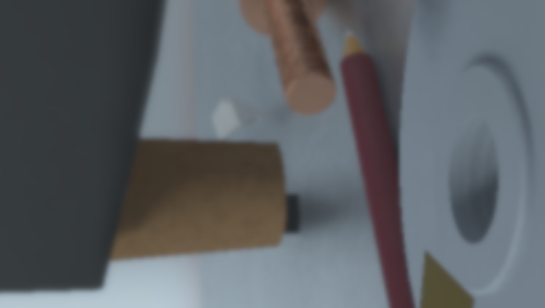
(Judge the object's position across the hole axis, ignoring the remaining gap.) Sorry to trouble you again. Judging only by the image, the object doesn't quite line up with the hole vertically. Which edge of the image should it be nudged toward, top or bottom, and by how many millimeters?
Top, 1.1 mm

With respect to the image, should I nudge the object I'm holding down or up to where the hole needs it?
up

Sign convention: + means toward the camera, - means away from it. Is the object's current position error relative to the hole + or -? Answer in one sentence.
The error is -.
